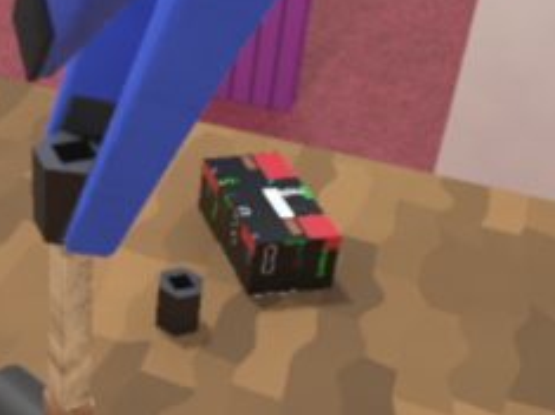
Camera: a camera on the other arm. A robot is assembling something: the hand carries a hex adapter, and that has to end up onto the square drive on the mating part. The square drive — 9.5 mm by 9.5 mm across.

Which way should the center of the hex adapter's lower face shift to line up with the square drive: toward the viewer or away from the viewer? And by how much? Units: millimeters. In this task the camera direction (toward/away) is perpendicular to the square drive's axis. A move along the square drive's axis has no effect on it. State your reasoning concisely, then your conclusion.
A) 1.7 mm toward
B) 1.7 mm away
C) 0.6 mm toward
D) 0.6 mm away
Leading end at [72, 225], square drive at [72, 243]
Gap along the axis ≈ 7.3 mm
Pushed straight on, it lands at [72, 247]
Its miss has a component of 3.9 px toward the viewer
Scale that way ≈ 2.26 px/mm
Offset = 3.9 / 2.26 = 1.7 mm
Answer: B
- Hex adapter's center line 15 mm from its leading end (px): [73, 178]
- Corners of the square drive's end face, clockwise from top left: [48, 238], [80, 230], [96, 249], [64, 258]
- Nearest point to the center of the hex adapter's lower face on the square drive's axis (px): [72, 221]
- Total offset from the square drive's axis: 1.7 mm
